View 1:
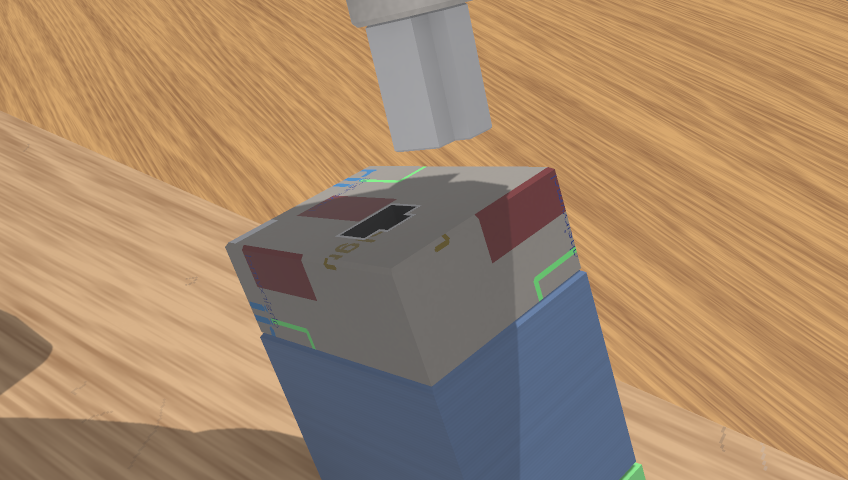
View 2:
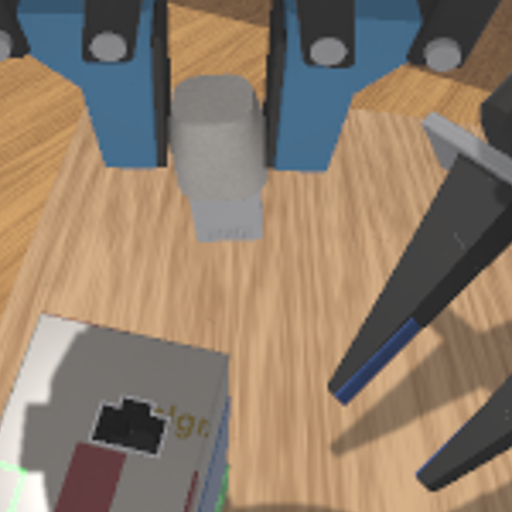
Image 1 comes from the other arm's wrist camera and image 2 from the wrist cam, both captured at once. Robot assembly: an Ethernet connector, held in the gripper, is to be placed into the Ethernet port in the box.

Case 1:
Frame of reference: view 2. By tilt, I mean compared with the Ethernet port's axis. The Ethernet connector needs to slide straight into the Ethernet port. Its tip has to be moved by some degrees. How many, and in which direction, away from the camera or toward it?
1.9 degrees, away from the camera.

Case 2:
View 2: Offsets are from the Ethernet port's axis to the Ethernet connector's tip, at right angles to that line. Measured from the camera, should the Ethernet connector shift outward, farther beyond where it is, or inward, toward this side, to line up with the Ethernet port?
Inward

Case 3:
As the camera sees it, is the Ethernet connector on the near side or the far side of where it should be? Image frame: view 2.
the far side

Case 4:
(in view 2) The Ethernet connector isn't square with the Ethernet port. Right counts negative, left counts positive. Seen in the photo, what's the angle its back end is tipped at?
5.9°

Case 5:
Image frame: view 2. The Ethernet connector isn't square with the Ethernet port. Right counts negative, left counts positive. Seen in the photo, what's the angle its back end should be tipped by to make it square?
-5.9°

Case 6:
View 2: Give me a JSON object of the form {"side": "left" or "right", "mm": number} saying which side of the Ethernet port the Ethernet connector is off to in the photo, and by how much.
{"side": "right", "mm": 20}

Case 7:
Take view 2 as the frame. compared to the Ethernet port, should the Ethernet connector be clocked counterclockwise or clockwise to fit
clockwise

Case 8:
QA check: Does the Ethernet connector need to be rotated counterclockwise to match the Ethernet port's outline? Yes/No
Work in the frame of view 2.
No
